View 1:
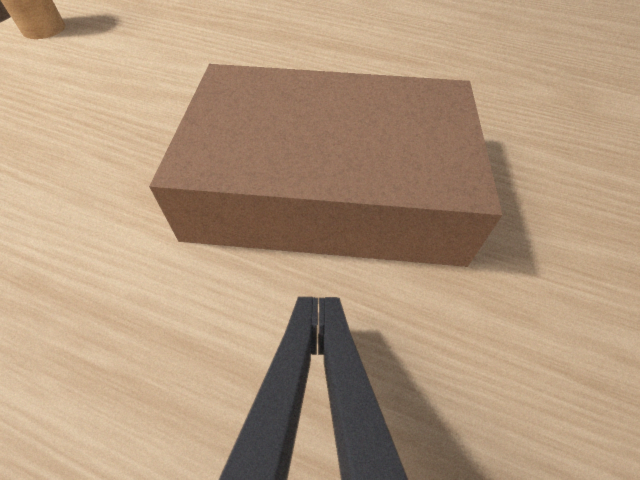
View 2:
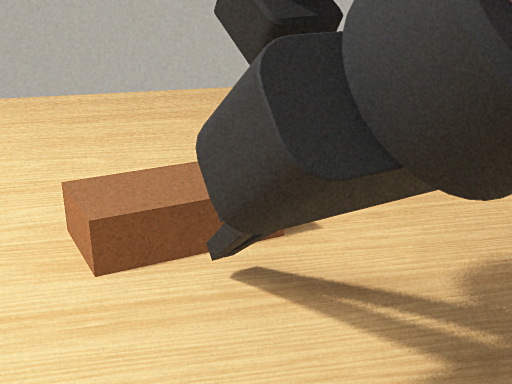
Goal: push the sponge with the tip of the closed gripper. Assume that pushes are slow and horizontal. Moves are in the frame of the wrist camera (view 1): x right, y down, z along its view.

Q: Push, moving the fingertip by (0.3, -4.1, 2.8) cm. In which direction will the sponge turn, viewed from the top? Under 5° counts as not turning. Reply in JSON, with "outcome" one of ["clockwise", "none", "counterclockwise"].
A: {"outcome": "none"}

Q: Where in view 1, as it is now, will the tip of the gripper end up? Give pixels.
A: (325, 184)

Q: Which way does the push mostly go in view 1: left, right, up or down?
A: up

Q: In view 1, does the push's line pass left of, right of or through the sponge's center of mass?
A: Through it
